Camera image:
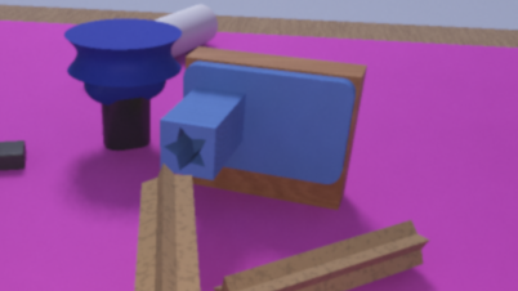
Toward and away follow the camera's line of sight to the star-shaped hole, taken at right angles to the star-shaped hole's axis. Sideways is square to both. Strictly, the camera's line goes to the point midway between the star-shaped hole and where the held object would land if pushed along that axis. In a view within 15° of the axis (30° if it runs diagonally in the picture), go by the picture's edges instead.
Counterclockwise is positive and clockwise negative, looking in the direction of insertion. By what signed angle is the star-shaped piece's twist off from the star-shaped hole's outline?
-8°
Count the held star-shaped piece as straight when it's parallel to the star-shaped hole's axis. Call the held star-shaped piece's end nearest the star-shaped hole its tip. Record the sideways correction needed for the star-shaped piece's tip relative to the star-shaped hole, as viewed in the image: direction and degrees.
Right, 18°
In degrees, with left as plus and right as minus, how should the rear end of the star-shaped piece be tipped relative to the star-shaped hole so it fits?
+18°
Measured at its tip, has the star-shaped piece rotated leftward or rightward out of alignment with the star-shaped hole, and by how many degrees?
Leftward, 18°
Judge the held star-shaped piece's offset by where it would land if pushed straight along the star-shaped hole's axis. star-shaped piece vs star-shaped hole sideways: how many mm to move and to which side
3.7 mm, left
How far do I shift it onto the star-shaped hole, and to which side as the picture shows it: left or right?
3.7 mm to the left
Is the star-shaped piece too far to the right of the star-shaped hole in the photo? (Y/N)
Y
